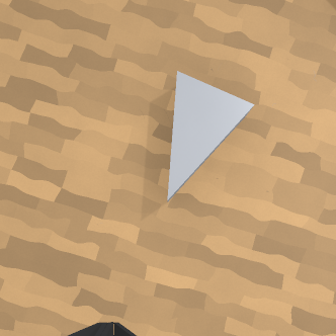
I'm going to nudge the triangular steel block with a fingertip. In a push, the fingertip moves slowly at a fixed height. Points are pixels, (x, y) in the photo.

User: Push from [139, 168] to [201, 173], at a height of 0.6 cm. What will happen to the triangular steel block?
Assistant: It slides, and turns counterclockwise by about 45° (seen from above).
